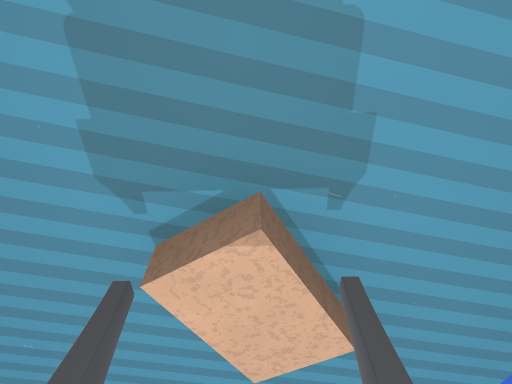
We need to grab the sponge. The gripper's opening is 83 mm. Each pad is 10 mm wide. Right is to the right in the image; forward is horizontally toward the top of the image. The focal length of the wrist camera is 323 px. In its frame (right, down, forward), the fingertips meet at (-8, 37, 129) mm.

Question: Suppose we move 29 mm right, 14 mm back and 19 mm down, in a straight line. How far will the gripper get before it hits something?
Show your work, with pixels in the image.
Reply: Path of the gripper's tip: (236, 285) to (300, 273)
Height above the table: 38 mm to 18 mm
After 20 mm, a finger hits the sponge at (177, 274).
Answer: About 20 mm
